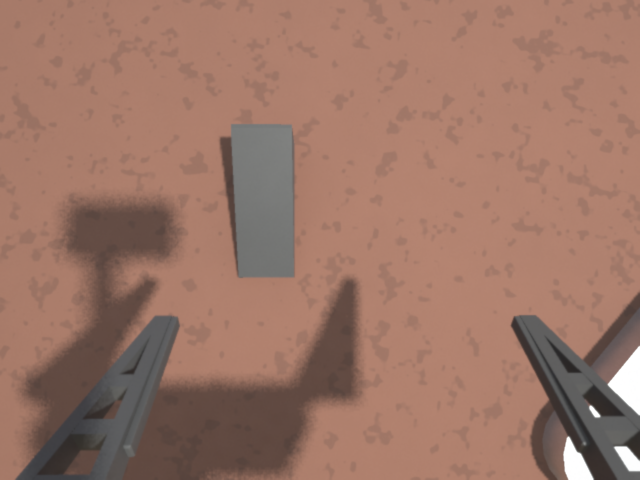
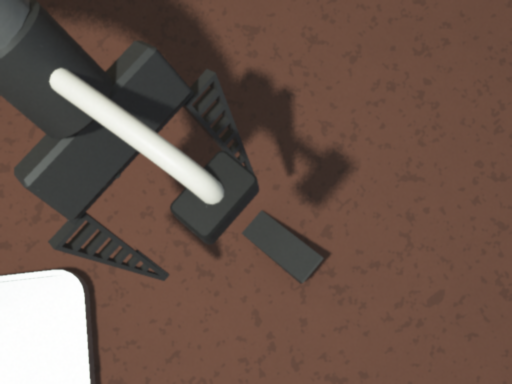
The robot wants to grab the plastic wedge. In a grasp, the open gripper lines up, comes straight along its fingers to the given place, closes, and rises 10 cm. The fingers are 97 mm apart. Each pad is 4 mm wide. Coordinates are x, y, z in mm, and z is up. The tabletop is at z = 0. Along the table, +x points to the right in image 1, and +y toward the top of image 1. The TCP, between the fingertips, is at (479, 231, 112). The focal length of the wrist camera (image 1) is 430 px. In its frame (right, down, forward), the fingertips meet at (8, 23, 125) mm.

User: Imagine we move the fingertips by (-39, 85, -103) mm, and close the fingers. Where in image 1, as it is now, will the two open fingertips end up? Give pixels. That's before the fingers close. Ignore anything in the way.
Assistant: (171, 145) and (349, 146)

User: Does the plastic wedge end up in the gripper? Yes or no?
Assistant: Yes

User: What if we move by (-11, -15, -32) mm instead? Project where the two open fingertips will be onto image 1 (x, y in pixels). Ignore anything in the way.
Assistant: (175, 354) and (443, 354)

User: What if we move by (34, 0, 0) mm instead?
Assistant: (296, 320) and (625, 319)

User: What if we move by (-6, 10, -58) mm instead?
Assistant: (208, 283) and (435, 283)

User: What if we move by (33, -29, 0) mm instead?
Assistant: (292, 422) and (629, 420)
